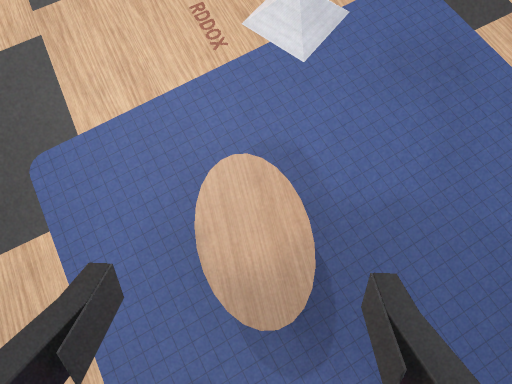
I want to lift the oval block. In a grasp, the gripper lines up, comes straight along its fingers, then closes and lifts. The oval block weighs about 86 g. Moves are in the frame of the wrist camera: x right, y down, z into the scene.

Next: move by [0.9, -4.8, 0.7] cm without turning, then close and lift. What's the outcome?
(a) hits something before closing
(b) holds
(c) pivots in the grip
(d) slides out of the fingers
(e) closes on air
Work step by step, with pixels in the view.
Open fingertips: [149, 156] and [382, 160]
Their height above the table: 7.5 cm
Way in: clear.
Between the pads: nothing. They close 4.0 cm to the side of it.
Answer: e

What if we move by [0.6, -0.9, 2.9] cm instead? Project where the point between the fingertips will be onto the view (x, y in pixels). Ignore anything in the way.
[256, 248]

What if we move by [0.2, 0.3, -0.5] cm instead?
[245, 298]

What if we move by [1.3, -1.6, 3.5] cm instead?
[270, 231]

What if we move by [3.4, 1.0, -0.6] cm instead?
[334, 318]

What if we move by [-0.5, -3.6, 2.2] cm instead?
[231, 189]

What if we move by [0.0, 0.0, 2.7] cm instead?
[243, 268]

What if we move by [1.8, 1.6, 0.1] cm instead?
[287, 328]

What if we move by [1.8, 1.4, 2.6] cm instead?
[281, 298]
